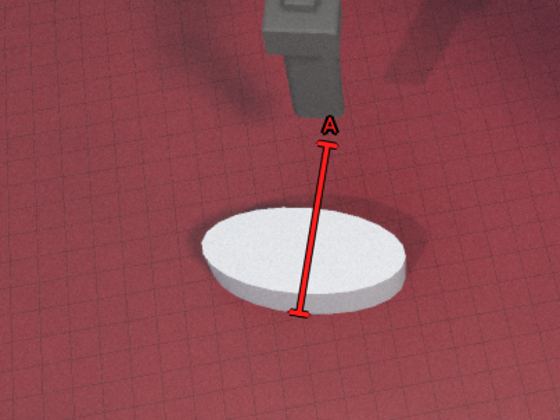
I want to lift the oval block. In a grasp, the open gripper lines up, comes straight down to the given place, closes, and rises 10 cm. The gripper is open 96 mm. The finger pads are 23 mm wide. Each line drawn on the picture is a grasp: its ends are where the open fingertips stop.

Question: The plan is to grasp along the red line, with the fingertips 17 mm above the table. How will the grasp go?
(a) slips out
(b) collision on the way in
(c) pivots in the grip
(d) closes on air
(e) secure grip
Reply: e
